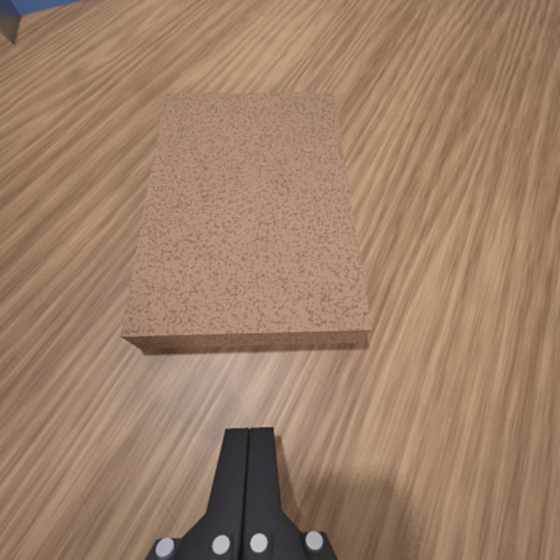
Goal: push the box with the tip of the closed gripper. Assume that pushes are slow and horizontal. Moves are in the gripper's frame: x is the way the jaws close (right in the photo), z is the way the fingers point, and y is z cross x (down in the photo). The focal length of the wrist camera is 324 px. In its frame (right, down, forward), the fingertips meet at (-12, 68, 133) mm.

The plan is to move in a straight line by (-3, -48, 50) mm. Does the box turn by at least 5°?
No

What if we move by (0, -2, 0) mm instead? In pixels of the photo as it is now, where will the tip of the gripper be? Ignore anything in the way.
(250, 440)

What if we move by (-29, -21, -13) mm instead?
(163, 433)
